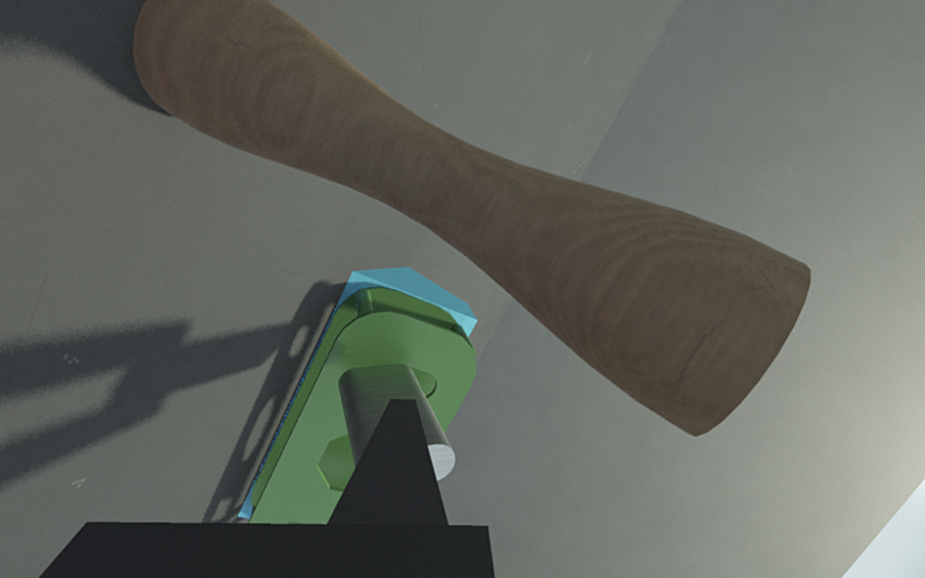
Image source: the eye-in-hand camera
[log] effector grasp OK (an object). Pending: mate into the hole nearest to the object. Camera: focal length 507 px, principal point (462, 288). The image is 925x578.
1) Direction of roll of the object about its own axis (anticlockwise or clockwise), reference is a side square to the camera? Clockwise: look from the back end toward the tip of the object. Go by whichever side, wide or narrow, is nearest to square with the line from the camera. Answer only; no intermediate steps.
clockwise

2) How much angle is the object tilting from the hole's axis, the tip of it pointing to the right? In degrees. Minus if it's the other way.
-5.2

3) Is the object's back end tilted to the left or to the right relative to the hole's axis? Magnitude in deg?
right, 5.2 degrees

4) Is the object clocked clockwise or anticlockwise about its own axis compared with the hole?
anticlockwise

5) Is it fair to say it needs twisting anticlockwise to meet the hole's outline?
No

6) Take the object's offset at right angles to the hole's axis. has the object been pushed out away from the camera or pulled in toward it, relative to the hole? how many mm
pulled in toward the camera, 6.7 mm

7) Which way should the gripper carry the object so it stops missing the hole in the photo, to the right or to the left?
It should carry it to the right.

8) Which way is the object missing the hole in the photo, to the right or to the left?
It's missing it to the left.

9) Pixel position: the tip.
(376, 380)

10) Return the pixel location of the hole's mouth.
(402, 380)

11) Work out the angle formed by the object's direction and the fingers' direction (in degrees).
15.6 degrees

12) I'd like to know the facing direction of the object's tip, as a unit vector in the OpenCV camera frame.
[-0.32, -0.32, 0.89]

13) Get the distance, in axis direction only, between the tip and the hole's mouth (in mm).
7.3 mm

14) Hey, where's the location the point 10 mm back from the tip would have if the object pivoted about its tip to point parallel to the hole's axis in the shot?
(380, 400)

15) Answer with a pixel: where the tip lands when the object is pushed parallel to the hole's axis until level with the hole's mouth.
(374, 368)
